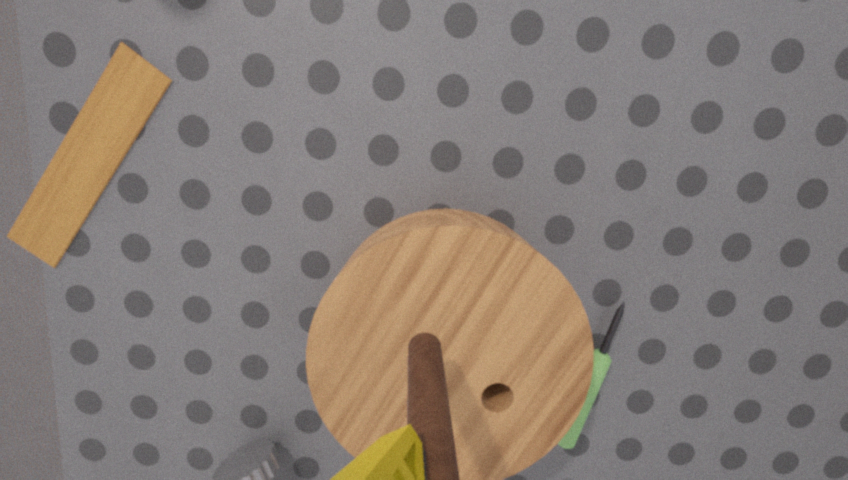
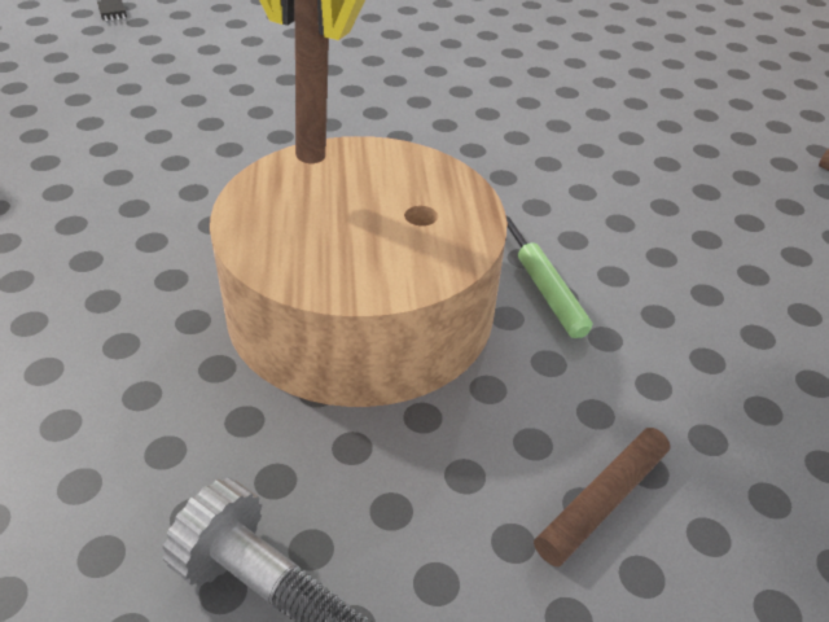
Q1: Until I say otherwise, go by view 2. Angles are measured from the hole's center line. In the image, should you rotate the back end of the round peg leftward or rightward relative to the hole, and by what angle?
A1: Leftward, 4°
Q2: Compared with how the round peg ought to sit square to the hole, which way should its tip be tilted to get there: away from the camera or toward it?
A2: Toward it
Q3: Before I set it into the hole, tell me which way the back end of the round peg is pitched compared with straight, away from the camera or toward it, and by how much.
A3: Toward the camera by 2°
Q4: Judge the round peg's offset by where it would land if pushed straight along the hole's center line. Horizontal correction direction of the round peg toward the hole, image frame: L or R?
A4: R
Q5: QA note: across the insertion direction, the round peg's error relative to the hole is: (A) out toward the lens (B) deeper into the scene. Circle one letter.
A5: B
